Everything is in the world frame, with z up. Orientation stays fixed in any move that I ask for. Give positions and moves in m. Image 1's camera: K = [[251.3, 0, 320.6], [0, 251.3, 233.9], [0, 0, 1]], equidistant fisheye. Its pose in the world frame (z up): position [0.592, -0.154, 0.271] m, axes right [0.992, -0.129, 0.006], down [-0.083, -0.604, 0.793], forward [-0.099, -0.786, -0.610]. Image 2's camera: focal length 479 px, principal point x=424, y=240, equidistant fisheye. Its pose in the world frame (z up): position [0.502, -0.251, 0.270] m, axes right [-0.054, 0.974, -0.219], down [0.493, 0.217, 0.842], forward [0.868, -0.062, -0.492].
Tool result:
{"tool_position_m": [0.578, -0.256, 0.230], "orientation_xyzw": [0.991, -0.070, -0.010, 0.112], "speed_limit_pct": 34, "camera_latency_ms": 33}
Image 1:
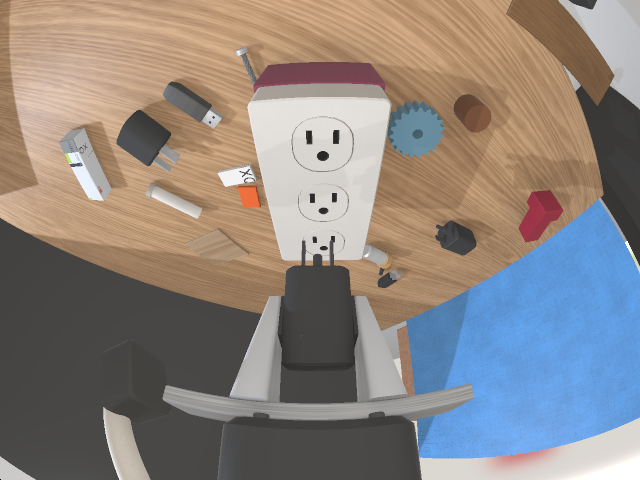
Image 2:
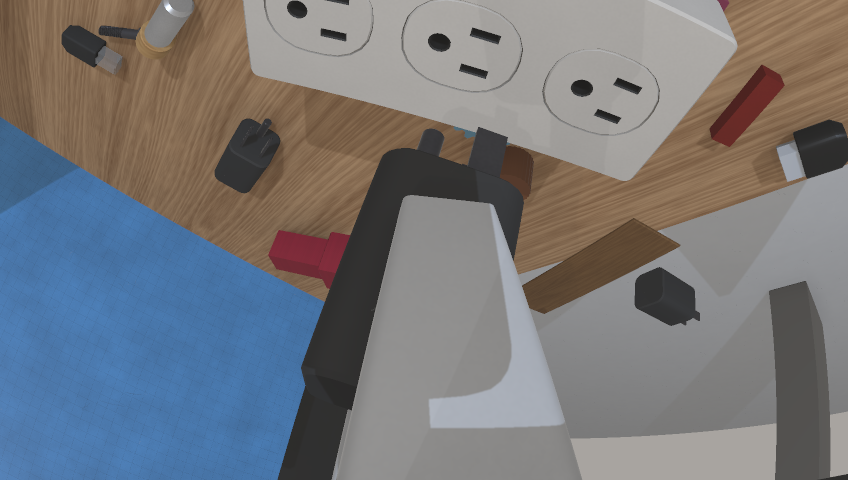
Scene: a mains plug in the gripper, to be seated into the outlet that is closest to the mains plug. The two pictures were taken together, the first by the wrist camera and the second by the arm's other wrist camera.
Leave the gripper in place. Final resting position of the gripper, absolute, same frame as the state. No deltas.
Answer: [0.578, -0.256, 0.230]
